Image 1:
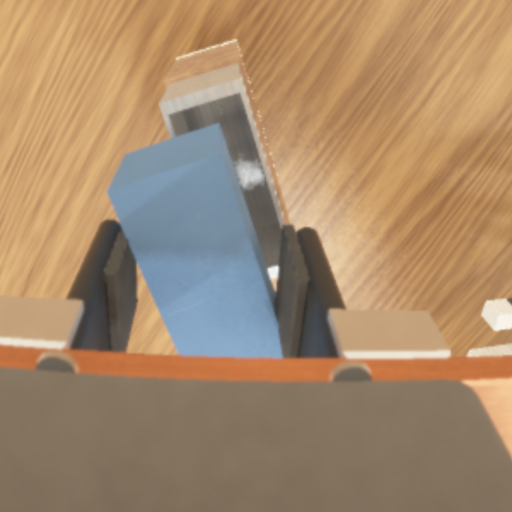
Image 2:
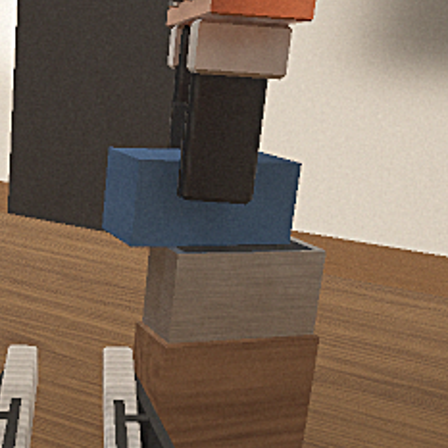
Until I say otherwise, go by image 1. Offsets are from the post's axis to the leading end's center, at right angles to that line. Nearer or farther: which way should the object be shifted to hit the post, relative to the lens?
Nearer
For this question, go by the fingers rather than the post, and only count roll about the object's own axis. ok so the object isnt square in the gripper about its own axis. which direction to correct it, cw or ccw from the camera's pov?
cw
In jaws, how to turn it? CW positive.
+21°
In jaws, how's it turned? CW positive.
-21°
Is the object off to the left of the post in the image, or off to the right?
It's off to the left.
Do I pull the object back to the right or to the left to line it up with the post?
right
